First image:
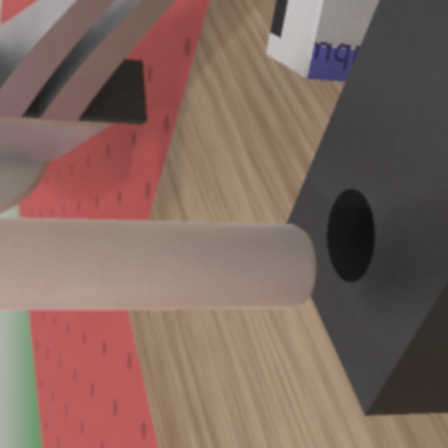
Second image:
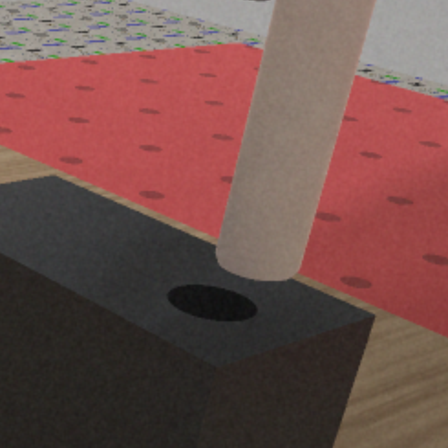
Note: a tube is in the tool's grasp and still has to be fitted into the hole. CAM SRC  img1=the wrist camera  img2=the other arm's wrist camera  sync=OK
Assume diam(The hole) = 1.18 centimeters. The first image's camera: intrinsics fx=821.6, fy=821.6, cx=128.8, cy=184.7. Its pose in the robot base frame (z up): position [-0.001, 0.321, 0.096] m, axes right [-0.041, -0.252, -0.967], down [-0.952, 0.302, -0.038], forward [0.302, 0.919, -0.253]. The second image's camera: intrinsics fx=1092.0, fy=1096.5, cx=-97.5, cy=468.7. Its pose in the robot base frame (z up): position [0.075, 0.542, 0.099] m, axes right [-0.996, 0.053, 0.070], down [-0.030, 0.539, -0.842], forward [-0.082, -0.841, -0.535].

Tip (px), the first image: [297, 266]
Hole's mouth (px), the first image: [349, 235]
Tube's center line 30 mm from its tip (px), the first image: [62, 264]
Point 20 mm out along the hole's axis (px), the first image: [199, 231]
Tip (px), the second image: [255, 266]
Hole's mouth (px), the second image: [211, 302]
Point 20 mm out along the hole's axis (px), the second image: [247, 151]
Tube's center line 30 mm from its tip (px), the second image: [321, 15]
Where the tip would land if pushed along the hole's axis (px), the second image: [243, 311]
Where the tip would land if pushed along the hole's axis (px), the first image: [343, 267]
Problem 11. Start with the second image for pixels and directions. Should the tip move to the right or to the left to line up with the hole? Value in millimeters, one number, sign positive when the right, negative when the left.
-4.2
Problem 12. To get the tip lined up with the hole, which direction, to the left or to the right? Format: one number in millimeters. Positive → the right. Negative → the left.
-4.2
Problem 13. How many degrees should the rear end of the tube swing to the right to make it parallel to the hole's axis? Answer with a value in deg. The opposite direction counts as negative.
0
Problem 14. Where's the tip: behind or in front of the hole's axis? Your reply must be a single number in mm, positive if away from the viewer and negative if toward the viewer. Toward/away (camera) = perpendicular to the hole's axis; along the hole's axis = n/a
-1.0
